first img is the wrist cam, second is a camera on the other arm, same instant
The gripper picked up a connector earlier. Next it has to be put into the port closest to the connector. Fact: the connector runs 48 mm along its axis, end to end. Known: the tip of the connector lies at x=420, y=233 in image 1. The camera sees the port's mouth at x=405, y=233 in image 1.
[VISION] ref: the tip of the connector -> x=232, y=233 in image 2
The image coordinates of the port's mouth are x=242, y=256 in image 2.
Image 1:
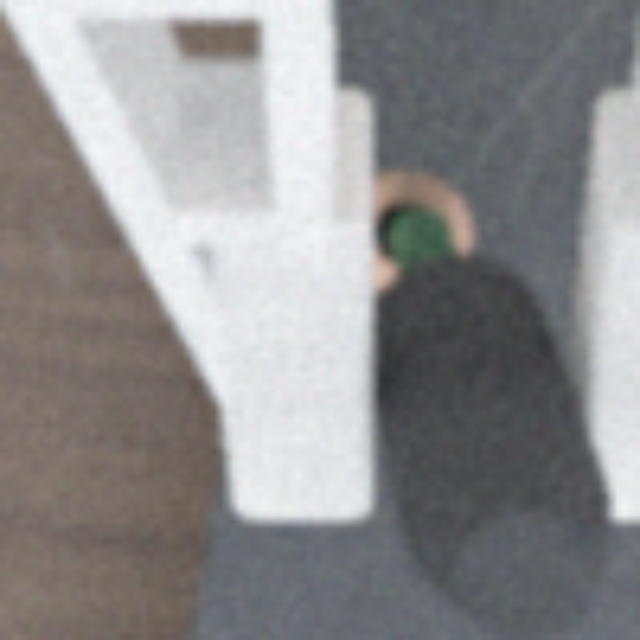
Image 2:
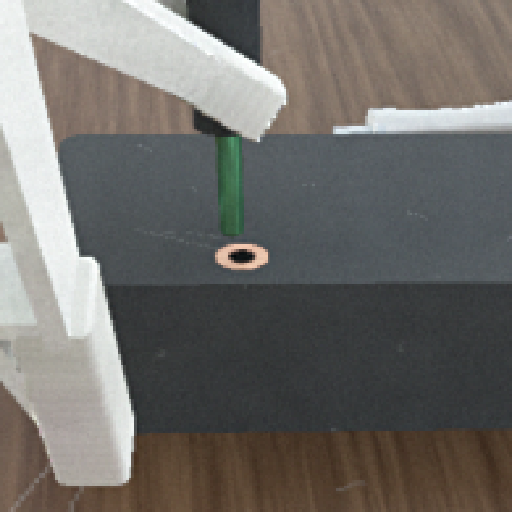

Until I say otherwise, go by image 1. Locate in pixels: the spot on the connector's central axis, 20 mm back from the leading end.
x=458, y=354
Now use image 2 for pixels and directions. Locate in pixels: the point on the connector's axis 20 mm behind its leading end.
x=227, y=111
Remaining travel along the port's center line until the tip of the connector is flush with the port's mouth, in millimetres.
3.8 mm
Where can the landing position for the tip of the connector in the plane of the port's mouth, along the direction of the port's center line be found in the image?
x=232, y=254
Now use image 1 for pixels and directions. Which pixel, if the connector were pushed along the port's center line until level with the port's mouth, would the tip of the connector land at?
x=420, y=213
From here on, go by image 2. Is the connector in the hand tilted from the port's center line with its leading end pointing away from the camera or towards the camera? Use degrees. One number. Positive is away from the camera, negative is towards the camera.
-5
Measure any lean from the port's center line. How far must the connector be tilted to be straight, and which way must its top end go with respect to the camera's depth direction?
5 degrees, top end toward the camera
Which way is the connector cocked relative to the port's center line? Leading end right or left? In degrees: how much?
1° right
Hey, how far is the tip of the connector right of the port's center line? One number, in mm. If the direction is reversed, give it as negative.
-1.5
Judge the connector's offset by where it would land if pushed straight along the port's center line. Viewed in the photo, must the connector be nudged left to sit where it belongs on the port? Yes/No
No
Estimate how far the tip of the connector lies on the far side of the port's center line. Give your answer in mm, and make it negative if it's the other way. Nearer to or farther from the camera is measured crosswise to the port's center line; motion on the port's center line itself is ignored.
0.7
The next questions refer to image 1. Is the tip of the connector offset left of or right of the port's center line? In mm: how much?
1.0 mm right
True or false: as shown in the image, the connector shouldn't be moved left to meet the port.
False
